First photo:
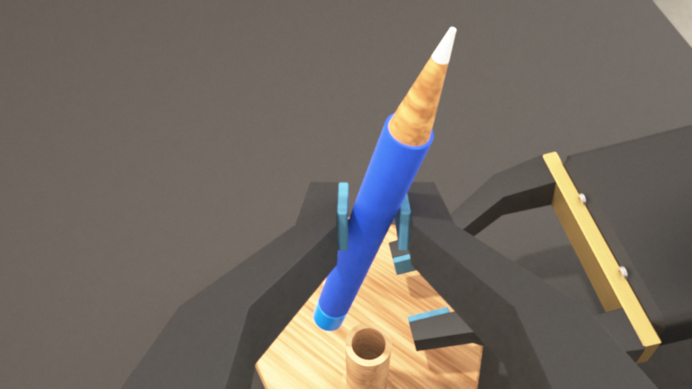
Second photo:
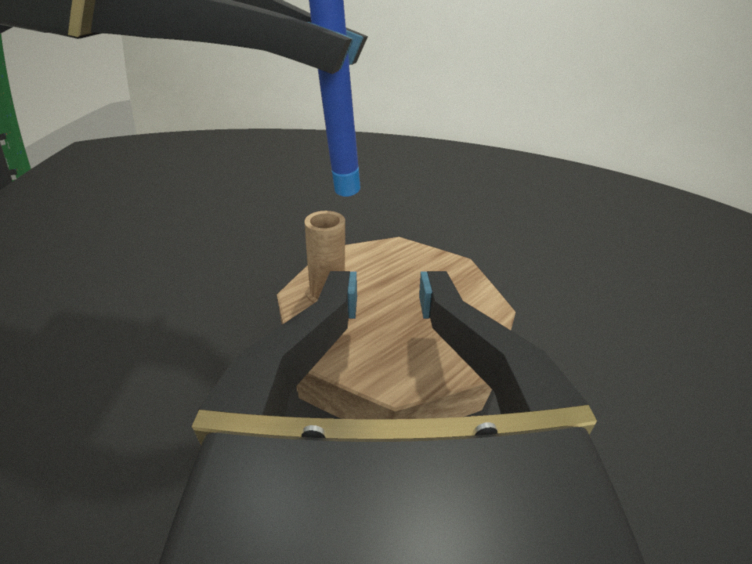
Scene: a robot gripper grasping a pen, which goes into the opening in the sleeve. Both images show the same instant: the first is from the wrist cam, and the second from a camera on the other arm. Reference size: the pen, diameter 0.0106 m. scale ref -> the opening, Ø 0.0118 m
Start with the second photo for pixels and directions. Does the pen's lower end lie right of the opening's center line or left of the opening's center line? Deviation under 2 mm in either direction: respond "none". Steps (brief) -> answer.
Leading end at [347, 190], opening at [324, 220]
Gap along the axis ≈ 7.6 mm
Pushed straight in, it lands at [347, 206]
Its miss has a component of 22.7 px right
Scale that way ≈ 2.45 px/mm
Offset = 22.7 / 2.45 = 9.3 mm
Answer: Right

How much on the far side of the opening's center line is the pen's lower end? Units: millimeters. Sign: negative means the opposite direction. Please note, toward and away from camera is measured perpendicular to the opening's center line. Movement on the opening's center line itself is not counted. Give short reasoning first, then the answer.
The second photo: leading end at [347, 190], opening at [324, 220]
The first photo: leading end at [328, 317], opening at [368, 343]
Let g be the gap along the axis, d the offset away from the second photo's camera, and s the offset to the right in the second photo
s ≈ 9.3 mm
In the second photo it looks 12.3 mm out along the axis: 0.87 g + 0.5 d - 0.02 s = 12.3
In the first photo it looks -14.2 mm across the axis (right is positive): -0.95 d - 0.32 s = -14.2
Solving: g = 7.6 mm, d = 11.8 mm
Answer: 11.8

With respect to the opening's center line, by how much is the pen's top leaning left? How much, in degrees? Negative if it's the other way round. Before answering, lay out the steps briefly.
Leading end at [347, 190]
50 mm back along its center line: [334, 75]
If it were straight, that would be at [349, 68]
The difference has a component of 15.8 px left
At about 2.88 px/mm, that's 15.8 / 2.88 = 5.5 mm
Its top leans asin(5.5 / 50) = 6° that way, so its leading end points right
Answer: 6

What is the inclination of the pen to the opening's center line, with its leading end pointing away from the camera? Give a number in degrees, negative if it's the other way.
12
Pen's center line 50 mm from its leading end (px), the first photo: [362, 239]
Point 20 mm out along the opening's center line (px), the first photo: [369, 315]
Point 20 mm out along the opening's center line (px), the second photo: [323, 174]
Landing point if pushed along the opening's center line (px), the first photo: [328, 328]

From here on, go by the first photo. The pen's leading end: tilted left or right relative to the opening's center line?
Left
